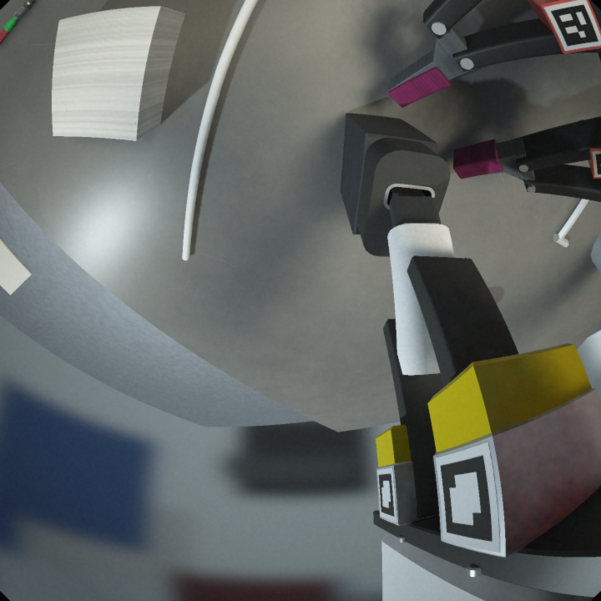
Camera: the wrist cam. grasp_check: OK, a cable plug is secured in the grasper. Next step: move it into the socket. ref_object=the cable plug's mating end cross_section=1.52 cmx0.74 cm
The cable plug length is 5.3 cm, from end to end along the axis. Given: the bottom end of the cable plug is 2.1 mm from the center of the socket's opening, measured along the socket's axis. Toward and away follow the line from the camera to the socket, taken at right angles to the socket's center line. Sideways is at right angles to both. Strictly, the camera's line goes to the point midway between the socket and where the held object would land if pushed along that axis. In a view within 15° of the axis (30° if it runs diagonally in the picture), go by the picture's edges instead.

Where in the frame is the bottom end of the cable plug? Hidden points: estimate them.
[412, 202]
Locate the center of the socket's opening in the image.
[409, 198]
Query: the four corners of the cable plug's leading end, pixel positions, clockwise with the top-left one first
[391, 195], [436, 196], [430, 208], [388, 208]
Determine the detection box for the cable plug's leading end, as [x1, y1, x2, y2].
[388, 195, 436, 208]
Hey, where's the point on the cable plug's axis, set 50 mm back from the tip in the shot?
[432, 362]
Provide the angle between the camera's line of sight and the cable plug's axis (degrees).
57°
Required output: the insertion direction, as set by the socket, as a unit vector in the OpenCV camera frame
[-0.01, -0.78, 0.63]
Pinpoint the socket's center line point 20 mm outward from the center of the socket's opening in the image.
[432, 234]
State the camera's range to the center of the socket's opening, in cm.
9.1 cm
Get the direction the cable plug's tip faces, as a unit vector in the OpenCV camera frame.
[0.00, -0.97, 0.23]
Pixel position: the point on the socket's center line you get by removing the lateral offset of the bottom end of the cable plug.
[412, 201]
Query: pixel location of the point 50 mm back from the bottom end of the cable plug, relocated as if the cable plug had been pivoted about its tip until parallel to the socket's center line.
[482, 335]
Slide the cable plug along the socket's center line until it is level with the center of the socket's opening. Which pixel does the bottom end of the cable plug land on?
[409, 199]
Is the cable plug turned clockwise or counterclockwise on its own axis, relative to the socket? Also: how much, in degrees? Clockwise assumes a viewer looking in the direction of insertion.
Counterclockwise, 9°
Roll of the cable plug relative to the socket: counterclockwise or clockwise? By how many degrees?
Counterclockwise, 9°
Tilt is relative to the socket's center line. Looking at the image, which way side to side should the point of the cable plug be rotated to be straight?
Left
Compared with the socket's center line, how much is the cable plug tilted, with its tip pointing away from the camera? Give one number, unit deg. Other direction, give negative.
-19
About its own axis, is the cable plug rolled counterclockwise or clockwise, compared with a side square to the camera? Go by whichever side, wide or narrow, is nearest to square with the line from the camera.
Clockwise
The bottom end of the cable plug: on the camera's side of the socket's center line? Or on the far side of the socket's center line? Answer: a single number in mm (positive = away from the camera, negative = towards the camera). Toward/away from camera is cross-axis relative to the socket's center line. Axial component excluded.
0
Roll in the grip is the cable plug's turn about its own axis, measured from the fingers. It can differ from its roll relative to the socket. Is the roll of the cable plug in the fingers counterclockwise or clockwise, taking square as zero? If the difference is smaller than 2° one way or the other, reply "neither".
Counterclockwise
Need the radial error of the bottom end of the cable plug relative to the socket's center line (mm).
0 mm
